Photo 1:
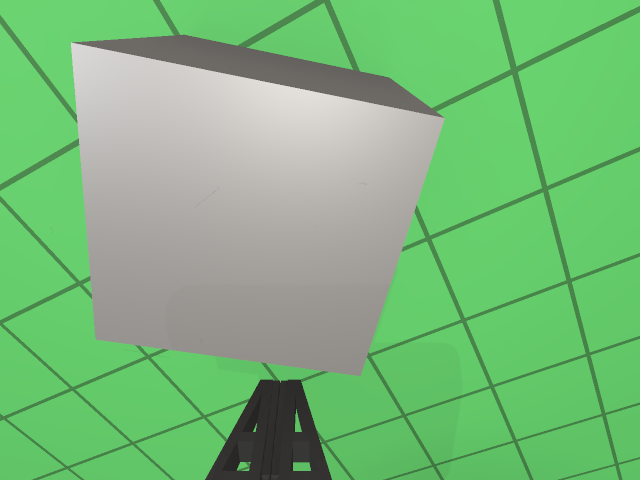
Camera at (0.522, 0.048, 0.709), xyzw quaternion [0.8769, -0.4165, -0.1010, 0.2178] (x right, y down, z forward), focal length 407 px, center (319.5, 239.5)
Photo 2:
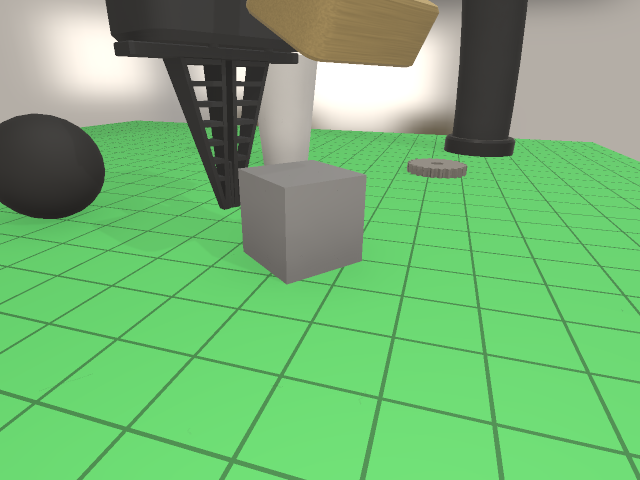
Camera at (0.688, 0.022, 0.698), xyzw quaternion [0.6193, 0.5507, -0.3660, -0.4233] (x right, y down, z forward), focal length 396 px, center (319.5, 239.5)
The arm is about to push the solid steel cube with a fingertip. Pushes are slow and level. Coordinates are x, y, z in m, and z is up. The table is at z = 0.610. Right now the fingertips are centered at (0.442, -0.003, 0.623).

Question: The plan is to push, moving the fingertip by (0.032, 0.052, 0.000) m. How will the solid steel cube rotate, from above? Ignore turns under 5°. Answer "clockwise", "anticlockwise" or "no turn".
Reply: clockwise

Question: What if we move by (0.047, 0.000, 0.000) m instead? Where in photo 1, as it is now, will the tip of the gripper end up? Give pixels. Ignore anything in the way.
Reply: (392, 280)
